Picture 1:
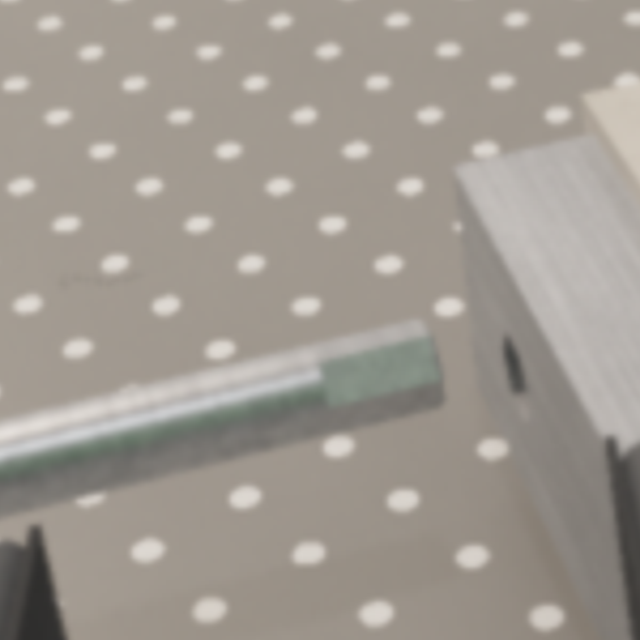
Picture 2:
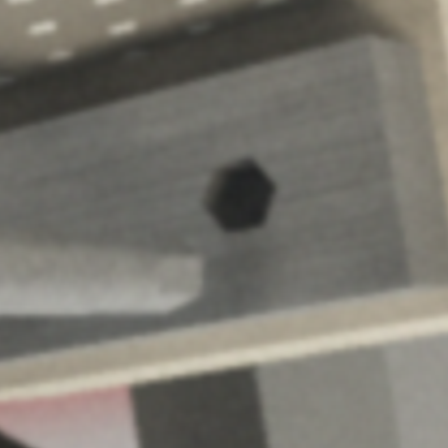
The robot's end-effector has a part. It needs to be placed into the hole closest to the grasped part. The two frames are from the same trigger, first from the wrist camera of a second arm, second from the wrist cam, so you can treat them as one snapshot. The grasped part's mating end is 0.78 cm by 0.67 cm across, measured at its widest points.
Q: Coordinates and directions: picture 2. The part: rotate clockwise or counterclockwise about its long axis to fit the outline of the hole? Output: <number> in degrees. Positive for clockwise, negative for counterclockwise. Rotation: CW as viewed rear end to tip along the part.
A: 14
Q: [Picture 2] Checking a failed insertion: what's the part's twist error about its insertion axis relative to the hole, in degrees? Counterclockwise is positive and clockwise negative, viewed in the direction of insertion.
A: 14°
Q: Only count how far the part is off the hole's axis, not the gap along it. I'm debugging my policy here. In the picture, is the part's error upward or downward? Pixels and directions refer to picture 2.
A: Downward
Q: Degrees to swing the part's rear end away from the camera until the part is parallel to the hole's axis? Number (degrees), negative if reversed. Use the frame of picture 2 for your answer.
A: 0
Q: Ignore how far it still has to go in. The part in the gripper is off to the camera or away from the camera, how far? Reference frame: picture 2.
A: Away from the camera, 2.8 mm.
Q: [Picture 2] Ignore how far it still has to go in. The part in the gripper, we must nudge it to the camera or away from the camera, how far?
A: To the camera, 2.8 mm.
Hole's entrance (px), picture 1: (516, 376)
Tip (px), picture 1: (435, 362)
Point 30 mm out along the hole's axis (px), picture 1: (182, 461)
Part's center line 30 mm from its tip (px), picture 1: (82, 449)
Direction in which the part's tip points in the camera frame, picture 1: [0.95, -0.21, 0.22]
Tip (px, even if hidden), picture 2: (173, 273)
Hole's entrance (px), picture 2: (238, 195)
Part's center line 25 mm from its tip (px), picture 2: (46, 271)
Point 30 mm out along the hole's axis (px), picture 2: (93, 185)
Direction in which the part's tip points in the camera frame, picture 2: [0.64, -0.01, 0.77]
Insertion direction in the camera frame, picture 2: [0.64, -0.01, 0.77]
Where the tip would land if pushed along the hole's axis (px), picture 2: (209, 273)
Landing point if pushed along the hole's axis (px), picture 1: (525, 339)
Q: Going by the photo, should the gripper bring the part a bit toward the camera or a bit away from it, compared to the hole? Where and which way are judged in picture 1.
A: A bit away from the camera, 8.1 mm.
